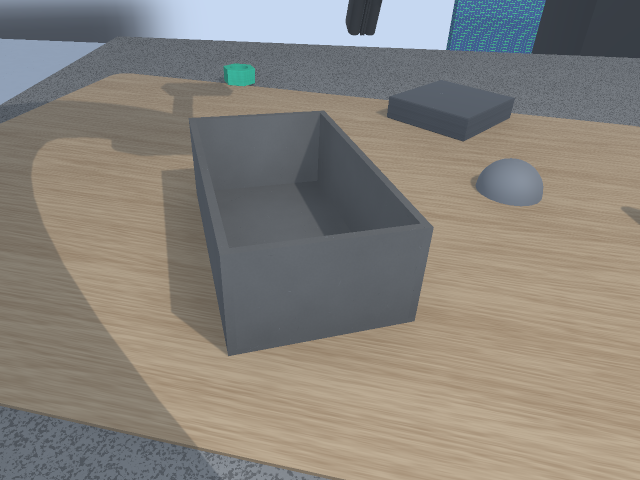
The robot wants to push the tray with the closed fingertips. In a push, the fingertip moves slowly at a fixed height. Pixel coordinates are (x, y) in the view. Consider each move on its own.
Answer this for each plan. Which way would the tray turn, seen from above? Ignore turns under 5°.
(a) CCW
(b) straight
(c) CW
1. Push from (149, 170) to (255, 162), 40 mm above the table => c
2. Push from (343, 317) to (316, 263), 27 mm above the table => b
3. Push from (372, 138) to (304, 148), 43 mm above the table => a
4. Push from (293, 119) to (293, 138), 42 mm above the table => b
